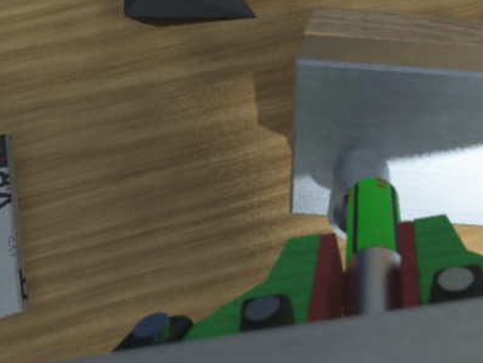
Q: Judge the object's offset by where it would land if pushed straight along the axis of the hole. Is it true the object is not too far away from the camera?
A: Yes
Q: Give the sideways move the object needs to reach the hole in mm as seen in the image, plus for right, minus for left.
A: -2.8 mm
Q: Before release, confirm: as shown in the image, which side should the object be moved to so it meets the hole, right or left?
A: Left
